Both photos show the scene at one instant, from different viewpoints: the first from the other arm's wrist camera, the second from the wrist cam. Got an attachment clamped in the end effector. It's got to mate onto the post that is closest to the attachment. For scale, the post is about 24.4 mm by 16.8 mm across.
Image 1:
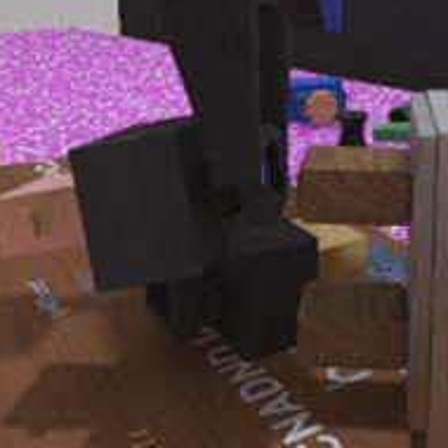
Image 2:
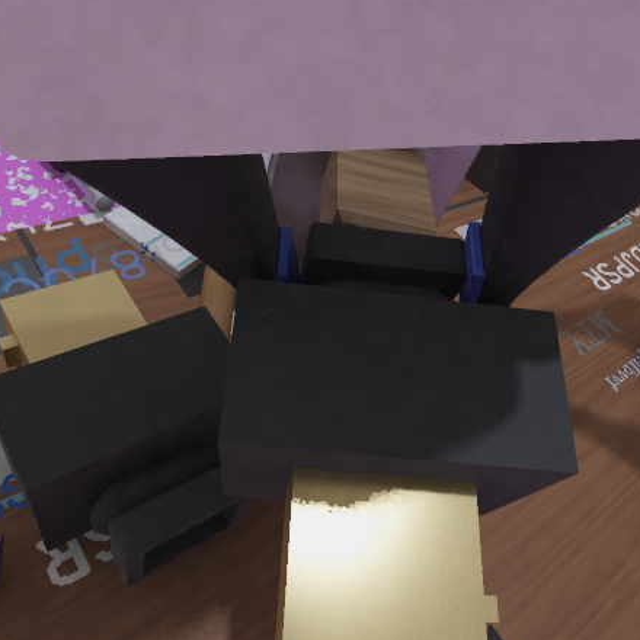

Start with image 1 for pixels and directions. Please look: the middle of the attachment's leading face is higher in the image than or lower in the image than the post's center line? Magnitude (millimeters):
3.7 mm higher
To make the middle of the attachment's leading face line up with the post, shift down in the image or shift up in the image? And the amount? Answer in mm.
3.7 mm down
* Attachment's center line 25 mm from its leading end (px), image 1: [197, 184]
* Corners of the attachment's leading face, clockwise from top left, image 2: [310, 220], [467, 238], [430, 300], [298, 286]
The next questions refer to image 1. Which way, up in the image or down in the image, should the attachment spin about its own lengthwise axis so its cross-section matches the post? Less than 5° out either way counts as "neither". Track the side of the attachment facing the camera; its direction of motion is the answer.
Down
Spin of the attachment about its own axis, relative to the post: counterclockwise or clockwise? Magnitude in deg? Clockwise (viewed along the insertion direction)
7° counterclockwise
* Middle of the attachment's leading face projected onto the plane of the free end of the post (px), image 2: [374, 240]
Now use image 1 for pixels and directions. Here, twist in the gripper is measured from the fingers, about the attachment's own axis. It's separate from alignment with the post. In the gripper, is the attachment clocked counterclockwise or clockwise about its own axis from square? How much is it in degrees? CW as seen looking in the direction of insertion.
13° clockwise
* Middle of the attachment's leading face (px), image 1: [275, 170]
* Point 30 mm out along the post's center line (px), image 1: [204, 180]
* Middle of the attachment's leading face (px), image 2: [376, 264]
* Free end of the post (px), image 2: [375, 251]
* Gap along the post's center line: 8.2 mm
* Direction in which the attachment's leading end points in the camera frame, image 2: [0.05, -0.90, 0.44]
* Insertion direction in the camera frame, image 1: [1.00, 0.02, -0.03]
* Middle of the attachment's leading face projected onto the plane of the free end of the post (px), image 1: [301, 171]
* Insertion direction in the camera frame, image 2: [0.03, -0.79, 0.61]
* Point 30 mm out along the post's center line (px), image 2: [382, 350]
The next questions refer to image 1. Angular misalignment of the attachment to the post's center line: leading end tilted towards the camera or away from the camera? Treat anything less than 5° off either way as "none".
none
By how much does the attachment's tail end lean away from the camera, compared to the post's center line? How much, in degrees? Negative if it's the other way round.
2
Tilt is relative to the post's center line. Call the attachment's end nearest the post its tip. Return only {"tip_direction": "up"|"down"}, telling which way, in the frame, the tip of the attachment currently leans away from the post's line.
{"tip_direction": "up"}
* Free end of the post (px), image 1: [301, 183]
